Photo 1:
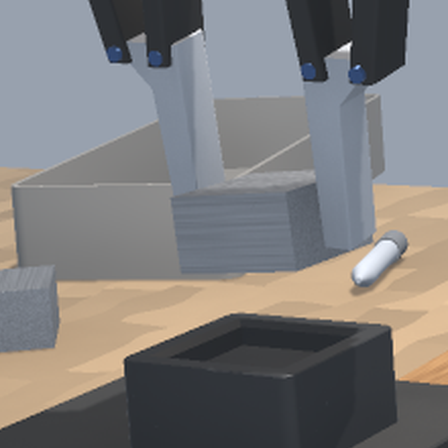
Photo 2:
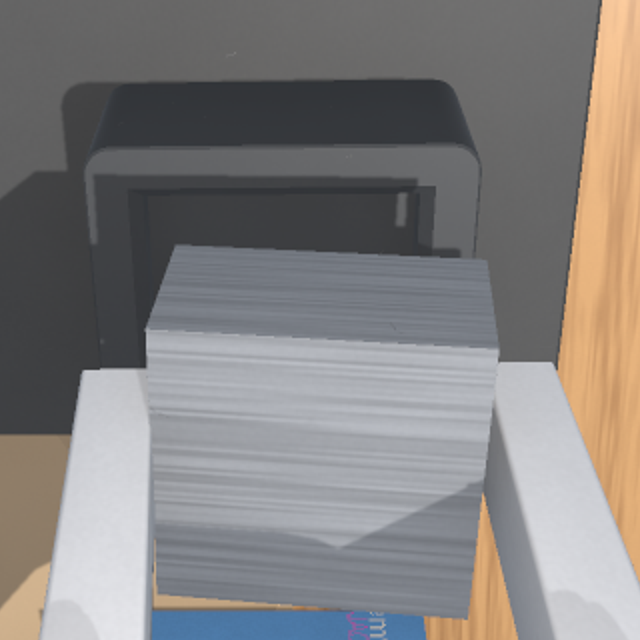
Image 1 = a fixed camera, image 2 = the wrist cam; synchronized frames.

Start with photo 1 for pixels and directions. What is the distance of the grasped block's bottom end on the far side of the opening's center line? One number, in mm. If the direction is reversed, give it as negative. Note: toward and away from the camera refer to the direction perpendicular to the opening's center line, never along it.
0

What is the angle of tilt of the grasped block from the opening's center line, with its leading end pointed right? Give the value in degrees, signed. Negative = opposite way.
4

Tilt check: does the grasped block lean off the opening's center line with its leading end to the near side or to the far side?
Near side

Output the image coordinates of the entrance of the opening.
(259, 342)

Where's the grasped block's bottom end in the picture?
(278, 258)

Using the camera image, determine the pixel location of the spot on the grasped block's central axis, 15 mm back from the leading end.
(271, 206)

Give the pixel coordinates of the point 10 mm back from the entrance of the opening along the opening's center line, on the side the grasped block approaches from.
(256, 308)

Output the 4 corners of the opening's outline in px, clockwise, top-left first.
(159, 354), (240, 320), (357, 330), (279, 366)

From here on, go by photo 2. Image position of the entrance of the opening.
(281, 321)

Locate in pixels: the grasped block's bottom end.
(324, 383)

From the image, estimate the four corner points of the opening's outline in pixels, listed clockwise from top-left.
(141, 201), (421, 198), (408, 430), (156, 430)

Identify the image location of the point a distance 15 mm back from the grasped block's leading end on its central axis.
(317, 447)

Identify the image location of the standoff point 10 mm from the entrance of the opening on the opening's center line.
(281, 355)

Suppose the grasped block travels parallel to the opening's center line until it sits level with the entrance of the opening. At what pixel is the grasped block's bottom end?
(319, 297)

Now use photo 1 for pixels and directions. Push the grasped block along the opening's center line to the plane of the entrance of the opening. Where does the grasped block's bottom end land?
(284, 340)
